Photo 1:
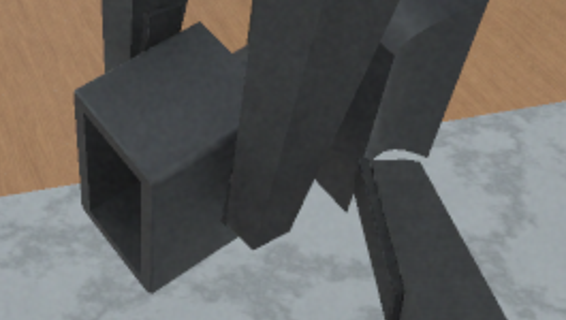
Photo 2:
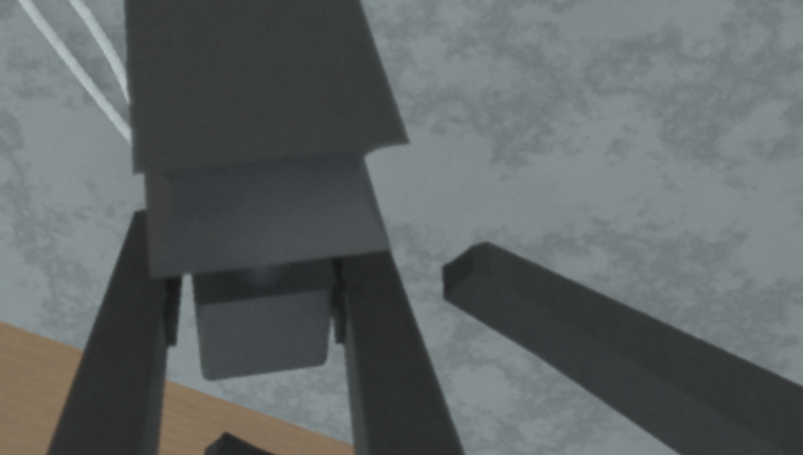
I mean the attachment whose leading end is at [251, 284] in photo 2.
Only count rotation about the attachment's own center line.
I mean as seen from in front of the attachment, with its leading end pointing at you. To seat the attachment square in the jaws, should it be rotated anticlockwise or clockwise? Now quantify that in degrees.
Anticlockwise, 8°
